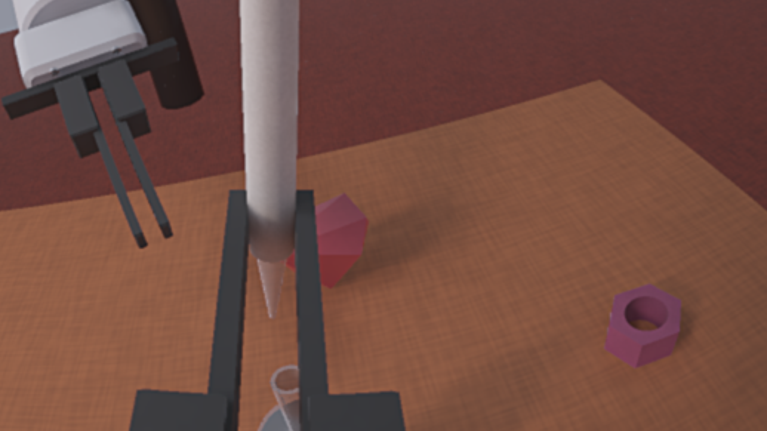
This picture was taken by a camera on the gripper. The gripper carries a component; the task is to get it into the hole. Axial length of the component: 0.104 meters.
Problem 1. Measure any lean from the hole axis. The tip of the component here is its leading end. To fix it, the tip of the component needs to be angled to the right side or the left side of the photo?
It needs to be angled to the right side.

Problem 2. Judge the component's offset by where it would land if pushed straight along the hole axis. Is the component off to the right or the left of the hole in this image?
The right

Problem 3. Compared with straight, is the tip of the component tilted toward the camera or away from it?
The tip is tilted 7.6° away from the camera.

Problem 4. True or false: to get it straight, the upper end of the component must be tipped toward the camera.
False

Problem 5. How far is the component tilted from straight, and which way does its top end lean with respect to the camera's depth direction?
7.6 degrees, top end toward the camera
